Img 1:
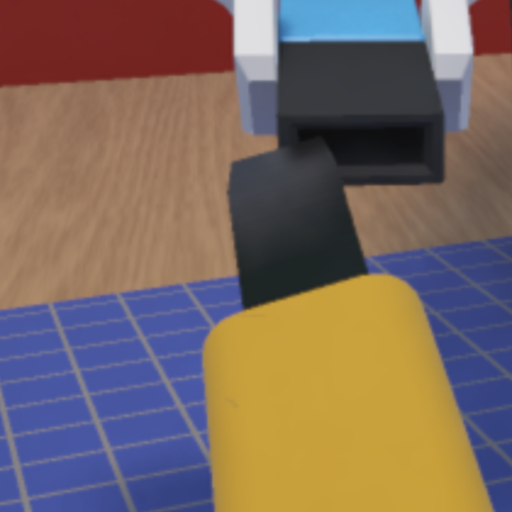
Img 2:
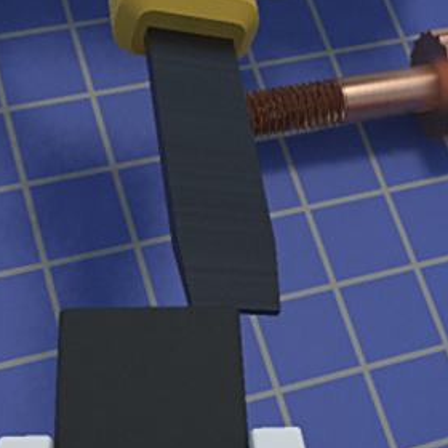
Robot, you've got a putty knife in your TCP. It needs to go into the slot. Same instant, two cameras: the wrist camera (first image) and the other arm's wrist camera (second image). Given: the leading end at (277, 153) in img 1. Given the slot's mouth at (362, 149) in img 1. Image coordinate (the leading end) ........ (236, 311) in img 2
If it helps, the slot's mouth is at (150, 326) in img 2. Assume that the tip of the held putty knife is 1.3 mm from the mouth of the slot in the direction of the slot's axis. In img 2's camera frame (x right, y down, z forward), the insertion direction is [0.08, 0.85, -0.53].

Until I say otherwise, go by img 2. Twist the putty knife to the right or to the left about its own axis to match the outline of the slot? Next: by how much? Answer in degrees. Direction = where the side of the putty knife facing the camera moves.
left, 14°
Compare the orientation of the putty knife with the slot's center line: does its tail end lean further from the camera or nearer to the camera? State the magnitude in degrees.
further, 1°
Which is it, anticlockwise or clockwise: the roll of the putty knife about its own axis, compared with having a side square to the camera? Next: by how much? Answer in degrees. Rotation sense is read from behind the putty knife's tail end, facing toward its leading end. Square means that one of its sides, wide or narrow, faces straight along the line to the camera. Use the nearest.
anticlockwise, 23°
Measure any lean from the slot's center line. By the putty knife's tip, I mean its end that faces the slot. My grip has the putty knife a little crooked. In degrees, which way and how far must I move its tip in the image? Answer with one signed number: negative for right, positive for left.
5°
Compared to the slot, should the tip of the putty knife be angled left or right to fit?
Left.
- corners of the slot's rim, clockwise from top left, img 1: (297, 131), (424, 129), (425, 167), (299, 169)
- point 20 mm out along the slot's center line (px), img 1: (371, 228)
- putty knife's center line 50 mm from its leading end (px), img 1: (334, 417)
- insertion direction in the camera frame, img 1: [-0.18, -0.49, 0.85]
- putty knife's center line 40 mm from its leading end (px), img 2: (187, 30)
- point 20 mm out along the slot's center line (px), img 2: (147, 164)
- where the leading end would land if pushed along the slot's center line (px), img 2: (236, 323)
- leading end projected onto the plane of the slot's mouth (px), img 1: (278, 148)
